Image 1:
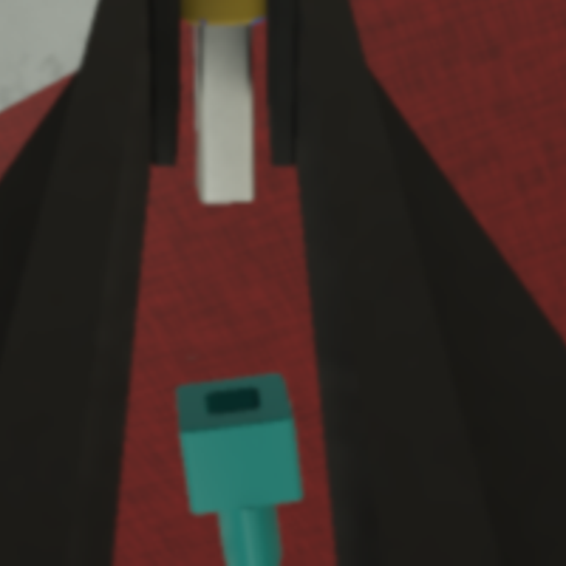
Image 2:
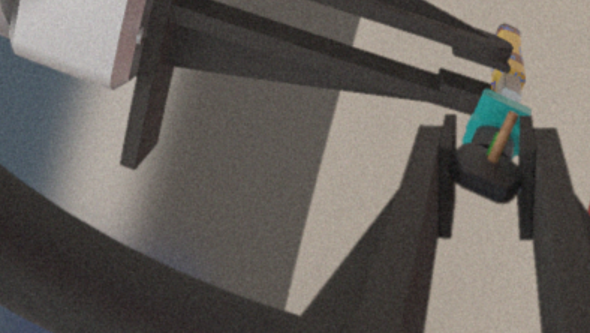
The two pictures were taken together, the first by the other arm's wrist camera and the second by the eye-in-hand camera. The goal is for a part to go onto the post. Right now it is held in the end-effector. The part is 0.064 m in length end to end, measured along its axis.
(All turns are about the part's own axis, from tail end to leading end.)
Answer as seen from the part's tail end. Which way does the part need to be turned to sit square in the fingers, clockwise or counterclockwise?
Counterclockwise
